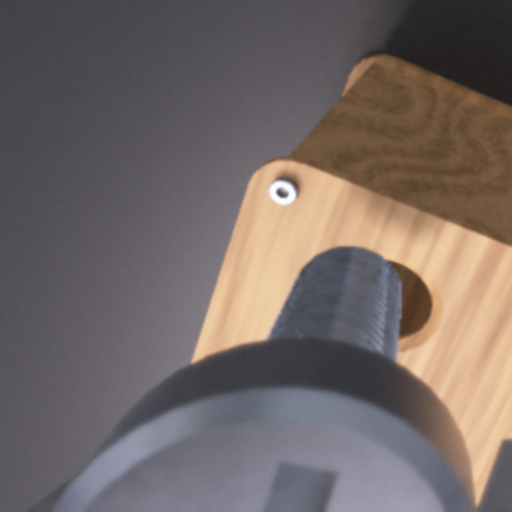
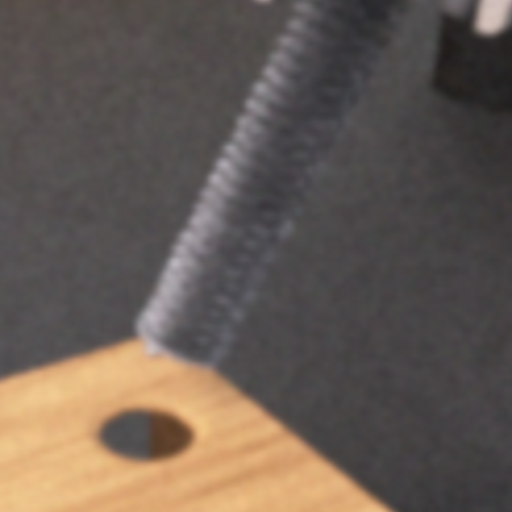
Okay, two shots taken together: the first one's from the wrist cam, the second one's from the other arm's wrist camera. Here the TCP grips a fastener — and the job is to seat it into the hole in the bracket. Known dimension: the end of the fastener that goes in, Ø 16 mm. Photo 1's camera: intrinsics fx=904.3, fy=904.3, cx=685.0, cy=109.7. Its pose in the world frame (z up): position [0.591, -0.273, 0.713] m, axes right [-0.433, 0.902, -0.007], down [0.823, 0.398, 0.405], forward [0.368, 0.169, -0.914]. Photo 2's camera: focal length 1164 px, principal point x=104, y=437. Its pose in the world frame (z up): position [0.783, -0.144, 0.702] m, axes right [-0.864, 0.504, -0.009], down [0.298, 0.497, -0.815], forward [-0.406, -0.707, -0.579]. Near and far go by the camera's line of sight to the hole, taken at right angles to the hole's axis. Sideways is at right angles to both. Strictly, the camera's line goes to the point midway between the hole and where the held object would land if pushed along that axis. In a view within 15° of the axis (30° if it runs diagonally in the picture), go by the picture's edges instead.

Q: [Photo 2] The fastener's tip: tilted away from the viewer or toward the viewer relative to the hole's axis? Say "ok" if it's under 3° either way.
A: toward
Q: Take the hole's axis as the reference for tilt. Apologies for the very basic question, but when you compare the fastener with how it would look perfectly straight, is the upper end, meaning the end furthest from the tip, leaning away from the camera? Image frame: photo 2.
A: Yes
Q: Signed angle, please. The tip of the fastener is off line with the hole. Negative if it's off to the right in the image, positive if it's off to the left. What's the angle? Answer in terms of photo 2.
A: 23.8°
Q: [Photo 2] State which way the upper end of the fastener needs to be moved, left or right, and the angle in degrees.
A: Left, 23.8 degrees
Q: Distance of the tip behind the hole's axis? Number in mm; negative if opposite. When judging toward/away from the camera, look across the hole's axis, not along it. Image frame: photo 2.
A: 8.5
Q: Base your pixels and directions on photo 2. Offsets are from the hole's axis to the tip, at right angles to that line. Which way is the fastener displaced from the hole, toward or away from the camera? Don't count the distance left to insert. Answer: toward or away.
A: away
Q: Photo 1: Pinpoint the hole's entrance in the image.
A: x=381, y=303
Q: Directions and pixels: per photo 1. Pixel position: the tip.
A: x=347, y=294
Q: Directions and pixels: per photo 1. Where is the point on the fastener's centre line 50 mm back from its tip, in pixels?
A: x=308, y=437
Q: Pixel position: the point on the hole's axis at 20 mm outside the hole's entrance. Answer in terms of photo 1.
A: x=338, y=385
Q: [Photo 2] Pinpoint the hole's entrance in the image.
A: x=146, y=428
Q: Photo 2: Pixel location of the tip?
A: x=177, y=345
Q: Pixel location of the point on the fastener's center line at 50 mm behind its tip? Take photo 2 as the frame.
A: x=320, y=68
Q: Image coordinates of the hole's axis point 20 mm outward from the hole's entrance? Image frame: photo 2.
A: x=148, y=325
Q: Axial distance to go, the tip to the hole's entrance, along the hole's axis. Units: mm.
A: 11.3 mm
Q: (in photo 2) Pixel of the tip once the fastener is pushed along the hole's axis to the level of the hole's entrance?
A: x=175, y=401
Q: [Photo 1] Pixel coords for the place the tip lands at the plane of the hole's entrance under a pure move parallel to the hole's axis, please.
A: x=371, y=253
